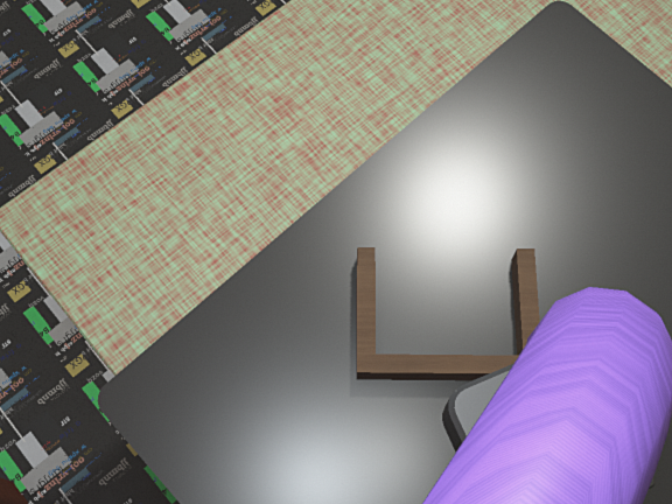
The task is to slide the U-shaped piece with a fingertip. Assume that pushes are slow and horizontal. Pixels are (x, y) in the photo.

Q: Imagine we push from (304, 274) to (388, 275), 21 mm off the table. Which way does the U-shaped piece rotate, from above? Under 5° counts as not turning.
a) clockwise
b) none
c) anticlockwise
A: a
